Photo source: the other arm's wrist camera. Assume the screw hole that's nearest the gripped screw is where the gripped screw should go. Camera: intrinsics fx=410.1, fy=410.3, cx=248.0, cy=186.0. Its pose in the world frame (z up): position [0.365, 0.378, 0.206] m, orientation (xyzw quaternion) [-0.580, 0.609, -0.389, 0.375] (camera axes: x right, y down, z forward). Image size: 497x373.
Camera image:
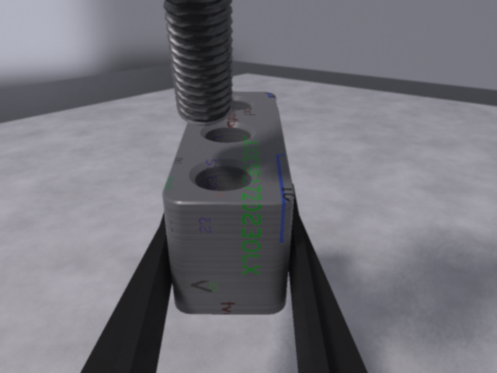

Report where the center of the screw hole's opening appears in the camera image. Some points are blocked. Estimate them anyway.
(223, 173)
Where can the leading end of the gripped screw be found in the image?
(205, 109)
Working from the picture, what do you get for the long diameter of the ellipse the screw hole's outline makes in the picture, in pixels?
57
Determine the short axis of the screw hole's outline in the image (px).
27
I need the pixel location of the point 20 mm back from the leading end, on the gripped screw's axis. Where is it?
(200, 44)
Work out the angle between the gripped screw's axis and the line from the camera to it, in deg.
52
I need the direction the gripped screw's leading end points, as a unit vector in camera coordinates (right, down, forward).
[-0.03, 0.66, 0.75]
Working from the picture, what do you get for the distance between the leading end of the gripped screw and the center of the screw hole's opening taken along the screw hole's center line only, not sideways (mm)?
19.9
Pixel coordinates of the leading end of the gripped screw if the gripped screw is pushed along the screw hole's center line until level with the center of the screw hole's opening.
(207, 171)
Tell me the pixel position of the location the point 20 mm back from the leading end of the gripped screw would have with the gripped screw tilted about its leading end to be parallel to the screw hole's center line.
(201, 35)
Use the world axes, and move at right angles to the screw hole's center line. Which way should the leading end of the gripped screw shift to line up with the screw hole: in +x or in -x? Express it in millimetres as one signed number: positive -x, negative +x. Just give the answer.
1.8
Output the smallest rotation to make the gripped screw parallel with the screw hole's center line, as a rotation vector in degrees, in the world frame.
[0, 19, 0]
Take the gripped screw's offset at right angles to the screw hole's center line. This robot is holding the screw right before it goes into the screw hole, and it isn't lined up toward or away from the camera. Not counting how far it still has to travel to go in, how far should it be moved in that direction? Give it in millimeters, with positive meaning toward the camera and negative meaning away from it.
+2.0 mm
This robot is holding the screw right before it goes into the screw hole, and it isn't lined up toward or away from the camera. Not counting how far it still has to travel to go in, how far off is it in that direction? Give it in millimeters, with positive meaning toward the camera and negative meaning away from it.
-2.0 mm
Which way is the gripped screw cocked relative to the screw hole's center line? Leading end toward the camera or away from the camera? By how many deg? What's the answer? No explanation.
19° away
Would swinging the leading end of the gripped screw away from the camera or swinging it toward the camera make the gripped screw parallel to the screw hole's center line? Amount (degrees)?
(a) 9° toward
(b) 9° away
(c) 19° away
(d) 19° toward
d
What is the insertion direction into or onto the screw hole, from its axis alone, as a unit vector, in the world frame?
[0.10, 0.01, -1.00]
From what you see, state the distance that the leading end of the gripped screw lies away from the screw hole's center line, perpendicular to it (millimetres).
5.0
